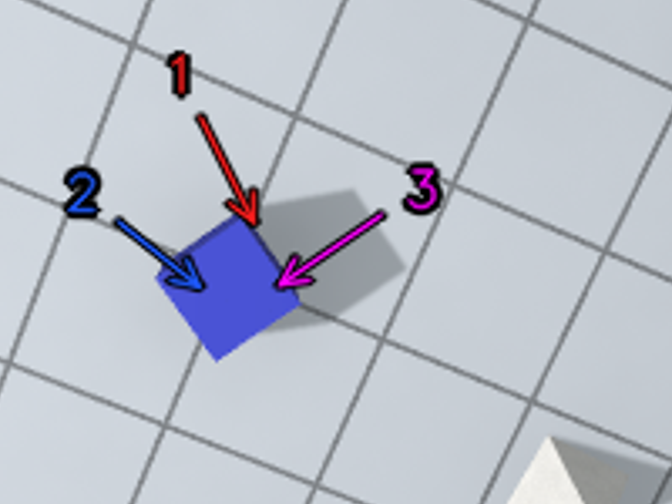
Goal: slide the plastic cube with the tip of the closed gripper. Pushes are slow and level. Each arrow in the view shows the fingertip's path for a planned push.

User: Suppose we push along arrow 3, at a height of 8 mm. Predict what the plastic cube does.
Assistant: It slides, and turns clockwise by about 30° (seen from above).
